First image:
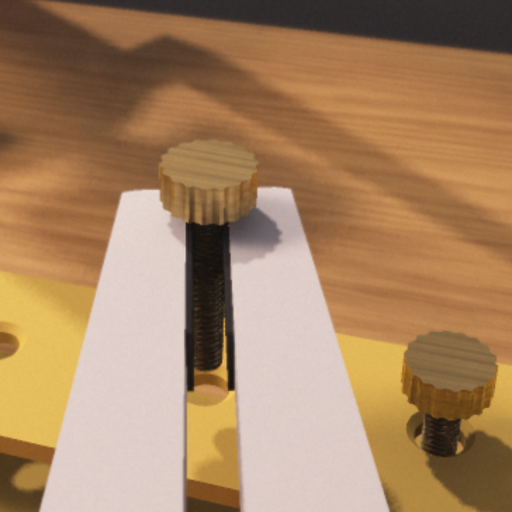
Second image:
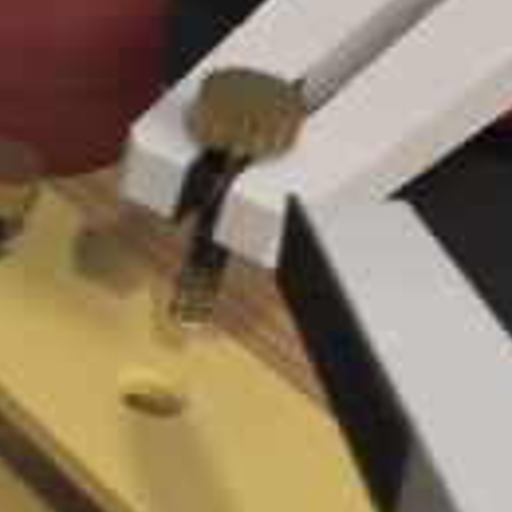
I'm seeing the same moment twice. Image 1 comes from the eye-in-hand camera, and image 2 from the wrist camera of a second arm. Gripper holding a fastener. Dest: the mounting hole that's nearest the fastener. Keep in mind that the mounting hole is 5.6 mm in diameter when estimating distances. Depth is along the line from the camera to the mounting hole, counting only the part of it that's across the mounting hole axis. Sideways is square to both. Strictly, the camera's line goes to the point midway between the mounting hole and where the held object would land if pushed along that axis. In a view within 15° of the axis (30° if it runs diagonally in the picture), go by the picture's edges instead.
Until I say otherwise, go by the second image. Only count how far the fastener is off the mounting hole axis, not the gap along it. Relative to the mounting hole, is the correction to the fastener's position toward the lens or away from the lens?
Toward the lens
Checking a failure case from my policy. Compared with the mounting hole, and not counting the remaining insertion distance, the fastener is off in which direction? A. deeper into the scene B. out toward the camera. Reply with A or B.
A
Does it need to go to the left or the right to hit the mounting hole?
left
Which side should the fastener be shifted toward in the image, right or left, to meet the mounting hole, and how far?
Left, 1.2 mm
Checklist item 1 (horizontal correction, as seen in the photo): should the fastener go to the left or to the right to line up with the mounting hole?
Left
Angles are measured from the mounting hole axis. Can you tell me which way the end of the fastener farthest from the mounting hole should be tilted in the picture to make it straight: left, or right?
Right
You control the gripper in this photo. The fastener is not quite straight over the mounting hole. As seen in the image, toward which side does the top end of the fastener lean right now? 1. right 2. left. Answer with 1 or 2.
2
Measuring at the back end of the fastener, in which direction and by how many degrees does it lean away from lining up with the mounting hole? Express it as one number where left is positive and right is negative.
+2°
